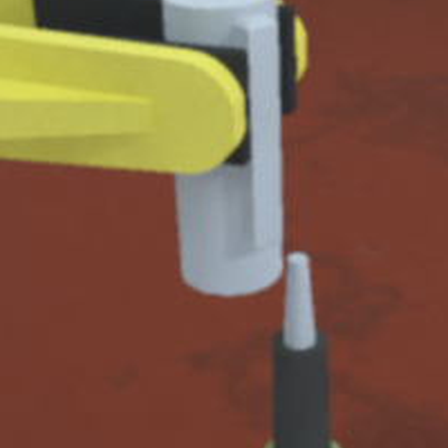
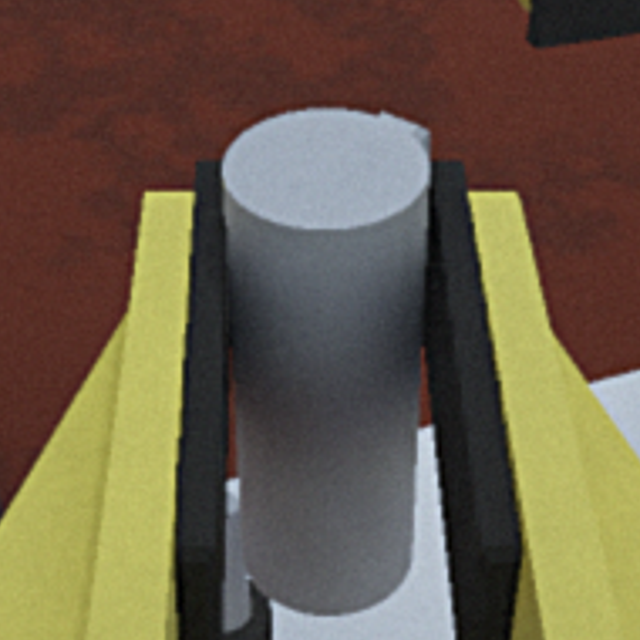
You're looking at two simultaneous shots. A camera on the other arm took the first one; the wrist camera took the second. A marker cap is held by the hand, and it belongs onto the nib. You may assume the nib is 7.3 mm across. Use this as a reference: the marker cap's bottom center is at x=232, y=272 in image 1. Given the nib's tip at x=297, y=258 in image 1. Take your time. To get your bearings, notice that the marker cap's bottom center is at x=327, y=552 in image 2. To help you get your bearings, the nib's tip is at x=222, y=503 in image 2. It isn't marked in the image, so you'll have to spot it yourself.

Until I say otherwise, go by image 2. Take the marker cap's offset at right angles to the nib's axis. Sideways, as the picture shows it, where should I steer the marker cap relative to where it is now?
Further left
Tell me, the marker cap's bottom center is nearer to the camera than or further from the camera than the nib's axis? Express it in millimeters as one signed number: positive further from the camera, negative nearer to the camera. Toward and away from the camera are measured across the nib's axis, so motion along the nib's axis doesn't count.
-5.1
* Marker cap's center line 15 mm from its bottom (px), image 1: x=225, y=141
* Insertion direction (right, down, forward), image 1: [0.04, 0.82, 0.57]
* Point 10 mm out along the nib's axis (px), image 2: x=220, y=392
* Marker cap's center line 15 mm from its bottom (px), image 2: x=326, y=378
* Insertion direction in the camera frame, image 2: [0.00, 0.78, 0.63]
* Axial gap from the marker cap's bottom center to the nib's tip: 1.0 mm
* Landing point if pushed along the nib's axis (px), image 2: x=327, y=562
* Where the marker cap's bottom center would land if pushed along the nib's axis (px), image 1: x=232, y=280
